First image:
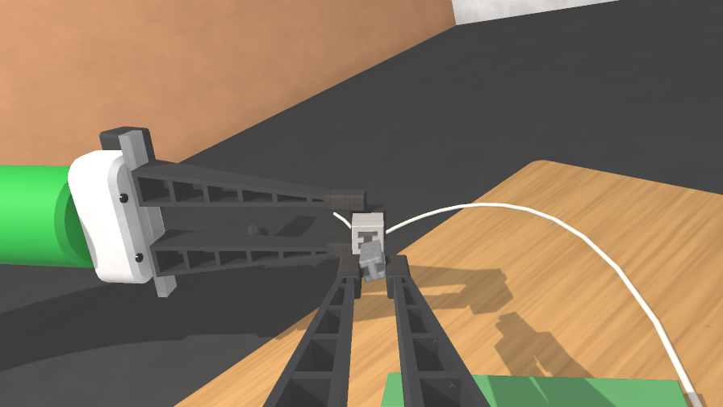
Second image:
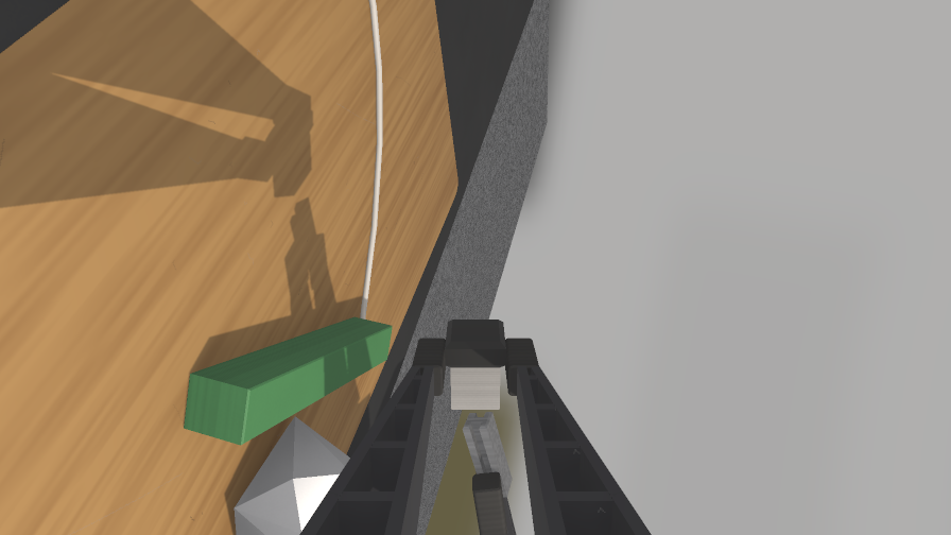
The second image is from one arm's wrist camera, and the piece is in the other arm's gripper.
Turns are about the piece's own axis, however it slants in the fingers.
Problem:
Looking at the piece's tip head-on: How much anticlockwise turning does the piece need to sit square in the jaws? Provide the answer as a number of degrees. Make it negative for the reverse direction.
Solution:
+16
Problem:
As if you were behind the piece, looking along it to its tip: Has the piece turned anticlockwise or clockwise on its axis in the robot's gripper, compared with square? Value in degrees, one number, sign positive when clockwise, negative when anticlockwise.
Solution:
-16
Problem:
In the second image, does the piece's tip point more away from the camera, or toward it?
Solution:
Toward
